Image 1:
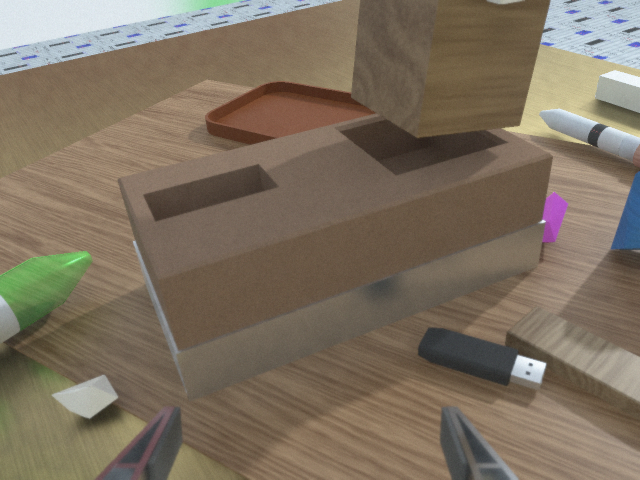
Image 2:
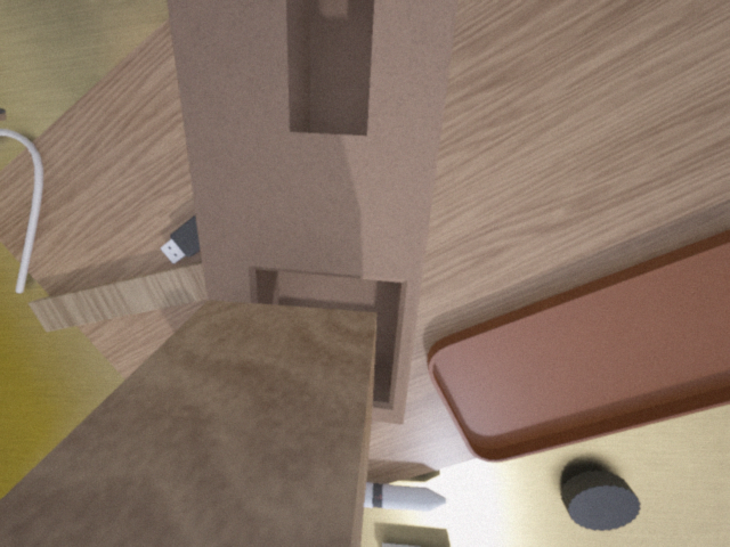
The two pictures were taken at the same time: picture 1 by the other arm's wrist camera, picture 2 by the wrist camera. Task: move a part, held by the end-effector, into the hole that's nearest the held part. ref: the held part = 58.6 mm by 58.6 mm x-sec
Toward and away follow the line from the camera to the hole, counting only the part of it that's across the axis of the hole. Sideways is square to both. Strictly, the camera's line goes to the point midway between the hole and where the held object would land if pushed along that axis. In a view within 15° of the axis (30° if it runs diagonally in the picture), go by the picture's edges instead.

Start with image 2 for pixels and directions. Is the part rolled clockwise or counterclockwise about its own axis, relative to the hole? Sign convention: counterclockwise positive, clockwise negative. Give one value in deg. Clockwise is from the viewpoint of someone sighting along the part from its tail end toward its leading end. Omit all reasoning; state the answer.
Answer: 1
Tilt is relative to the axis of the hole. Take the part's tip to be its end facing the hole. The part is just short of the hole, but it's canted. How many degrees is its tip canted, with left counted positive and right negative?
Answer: +4°
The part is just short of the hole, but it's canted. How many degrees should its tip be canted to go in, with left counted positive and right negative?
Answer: -4°
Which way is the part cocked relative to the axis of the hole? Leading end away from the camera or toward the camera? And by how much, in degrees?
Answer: Toward, 8 deg
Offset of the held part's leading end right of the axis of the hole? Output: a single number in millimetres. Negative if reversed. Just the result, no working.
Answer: -6
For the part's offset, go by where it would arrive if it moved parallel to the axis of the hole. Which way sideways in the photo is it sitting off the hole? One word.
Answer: left
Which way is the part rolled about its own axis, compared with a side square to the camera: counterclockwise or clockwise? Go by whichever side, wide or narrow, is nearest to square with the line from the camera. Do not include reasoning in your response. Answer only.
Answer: Counterclockwise
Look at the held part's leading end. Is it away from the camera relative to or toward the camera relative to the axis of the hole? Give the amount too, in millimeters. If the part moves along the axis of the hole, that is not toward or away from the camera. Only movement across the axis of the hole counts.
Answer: Away, 6 mm
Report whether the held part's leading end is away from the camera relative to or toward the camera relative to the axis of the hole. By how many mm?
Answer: Away, 6 mm
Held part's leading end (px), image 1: (432, 111)
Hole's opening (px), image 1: (417, 134)
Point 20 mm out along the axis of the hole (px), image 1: (418, 96)
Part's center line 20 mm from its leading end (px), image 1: (439, 70)
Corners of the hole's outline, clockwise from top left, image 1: (338, 127), (433, 103), (502, 141), (397, 172)
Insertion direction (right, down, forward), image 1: [0.06, 0.82, 0.57]
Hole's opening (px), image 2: (325, 342)
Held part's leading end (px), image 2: (298, 368)
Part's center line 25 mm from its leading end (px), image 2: (274, 428)
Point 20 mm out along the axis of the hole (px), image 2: (312, 372)
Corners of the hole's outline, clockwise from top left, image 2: (253, 270), (401, 284), (389, 406), (262, 390)
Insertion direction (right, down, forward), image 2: [0.10, -0.33, 0.94]
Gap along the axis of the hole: 14 mm
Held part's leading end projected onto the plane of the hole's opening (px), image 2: (308, 347)
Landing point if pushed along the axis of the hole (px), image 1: (431, 138)
